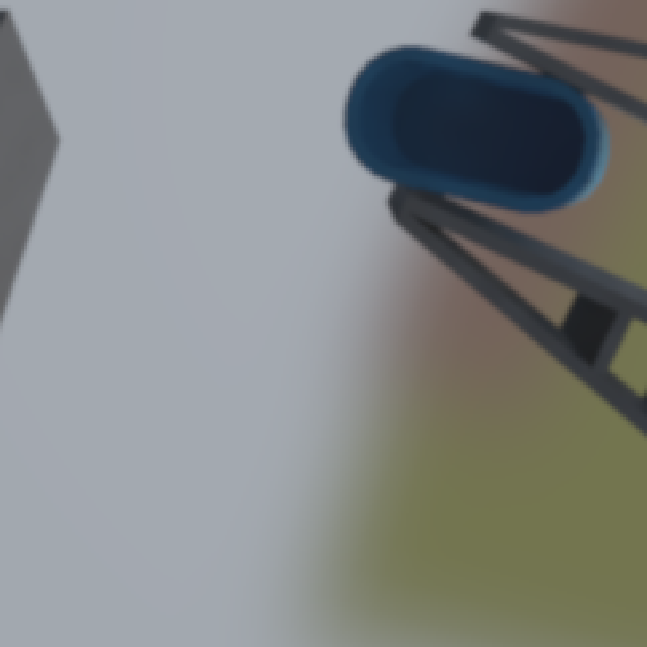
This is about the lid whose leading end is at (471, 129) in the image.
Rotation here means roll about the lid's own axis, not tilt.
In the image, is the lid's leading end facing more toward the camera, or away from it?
Toward
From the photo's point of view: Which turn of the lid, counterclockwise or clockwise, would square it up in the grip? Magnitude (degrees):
Clockwise, 13°
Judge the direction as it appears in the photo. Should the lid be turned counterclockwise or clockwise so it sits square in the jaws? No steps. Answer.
Clockwise
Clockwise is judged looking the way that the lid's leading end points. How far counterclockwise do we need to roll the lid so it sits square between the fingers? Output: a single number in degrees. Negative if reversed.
13
